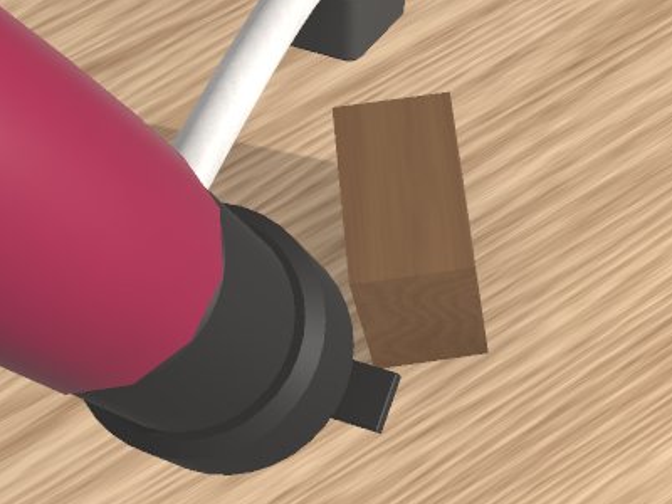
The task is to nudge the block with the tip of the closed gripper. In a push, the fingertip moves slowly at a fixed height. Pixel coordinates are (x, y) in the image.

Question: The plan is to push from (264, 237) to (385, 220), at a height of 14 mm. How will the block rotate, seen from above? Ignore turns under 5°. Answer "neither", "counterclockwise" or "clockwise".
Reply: clockwise
